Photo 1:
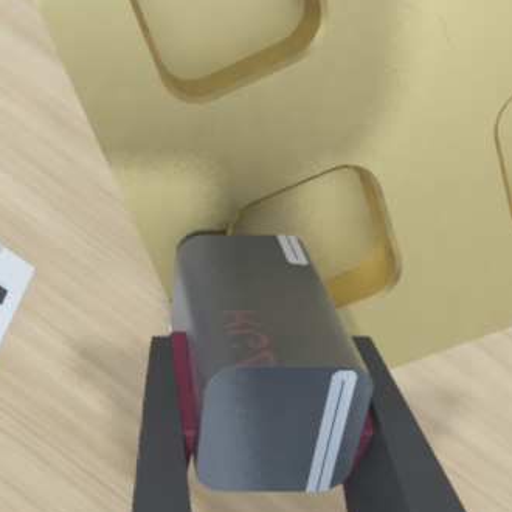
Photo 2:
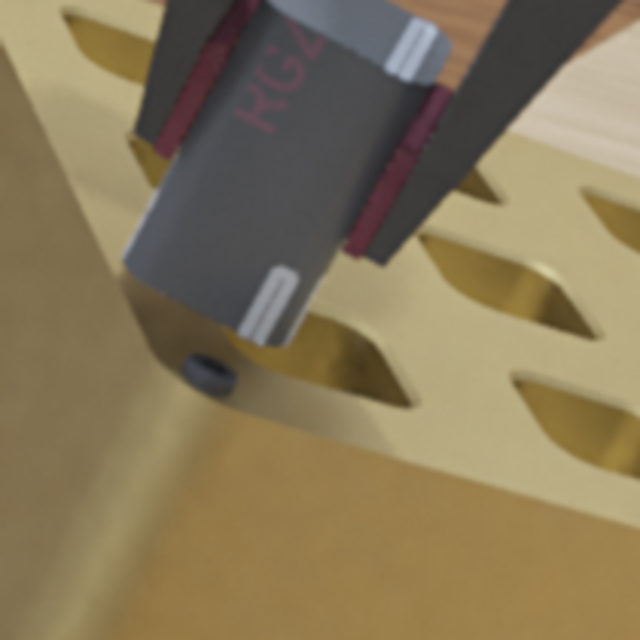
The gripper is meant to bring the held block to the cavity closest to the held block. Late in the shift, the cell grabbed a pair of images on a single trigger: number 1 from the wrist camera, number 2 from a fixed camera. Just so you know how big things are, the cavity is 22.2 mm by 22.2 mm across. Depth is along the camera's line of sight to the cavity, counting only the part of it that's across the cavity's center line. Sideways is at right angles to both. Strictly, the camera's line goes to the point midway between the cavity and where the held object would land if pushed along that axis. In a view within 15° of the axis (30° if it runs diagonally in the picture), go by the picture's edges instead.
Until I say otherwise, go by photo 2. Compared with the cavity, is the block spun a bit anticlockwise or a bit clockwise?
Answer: clockwise

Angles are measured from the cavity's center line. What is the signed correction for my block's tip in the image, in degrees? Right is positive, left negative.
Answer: 2°

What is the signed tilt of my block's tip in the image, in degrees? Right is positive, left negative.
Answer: -2°

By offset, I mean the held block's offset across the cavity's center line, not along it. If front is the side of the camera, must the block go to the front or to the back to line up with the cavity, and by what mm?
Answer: To the back, 5.1 mm.

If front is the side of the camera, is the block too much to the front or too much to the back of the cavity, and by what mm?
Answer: Too much to the front, 5.1 mm.

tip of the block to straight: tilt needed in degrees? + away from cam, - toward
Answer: -5°

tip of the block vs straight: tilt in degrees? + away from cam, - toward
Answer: +5°

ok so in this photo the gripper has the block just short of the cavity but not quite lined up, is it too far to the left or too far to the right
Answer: too far to the left
